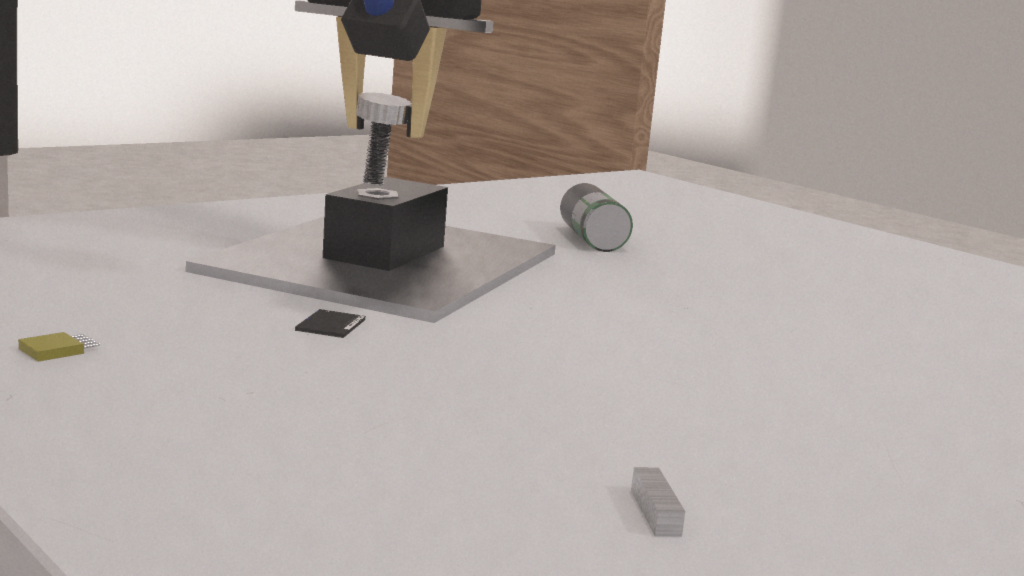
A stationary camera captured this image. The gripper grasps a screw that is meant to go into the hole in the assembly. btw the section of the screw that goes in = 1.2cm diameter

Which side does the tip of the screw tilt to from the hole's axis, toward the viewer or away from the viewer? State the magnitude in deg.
5.1 degrees away
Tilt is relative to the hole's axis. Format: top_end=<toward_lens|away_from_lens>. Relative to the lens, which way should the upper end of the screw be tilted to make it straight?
top_end=away_from_lens
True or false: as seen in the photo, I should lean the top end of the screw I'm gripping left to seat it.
True
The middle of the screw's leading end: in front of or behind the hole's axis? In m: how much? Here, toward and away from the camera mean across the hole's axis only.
Unclear from this view: probably between 0.010 m in front and 0.002 m behind. I'd look again from closer, or from another side.
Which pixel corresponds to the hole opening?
(378, 192)
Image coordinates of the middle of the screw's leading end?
(372, 183)
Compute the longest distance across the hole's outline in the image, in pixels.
23
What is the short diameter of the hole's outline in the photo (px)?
5
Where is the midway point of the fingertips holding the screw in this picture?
(384, 133)
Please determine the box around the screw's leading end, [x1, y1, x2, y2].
[362, 179, 383, 186]
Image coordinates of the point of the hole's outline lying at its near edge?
(377, 194)
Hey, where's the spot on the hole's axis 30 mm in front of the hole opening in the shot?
(381, 139)
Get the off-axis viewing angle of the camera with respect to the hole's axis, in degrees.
78.6
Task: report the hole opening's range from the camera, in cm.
68.3 cm
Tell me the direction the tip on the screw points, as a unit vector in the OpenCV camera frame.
[-0.18, 0.92, 0.34]
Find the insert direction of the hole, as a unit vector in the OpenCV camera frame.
[-0.09, 0.96, 0.27]
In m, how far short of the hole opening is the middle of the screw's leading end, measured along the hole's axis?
0.006 m
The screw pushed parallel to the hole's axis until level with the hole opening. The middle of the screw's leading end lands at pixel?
(372, 194)
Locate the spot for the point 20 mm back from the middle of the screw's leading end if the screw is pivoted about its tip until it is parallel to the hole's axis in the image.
(374, 147)
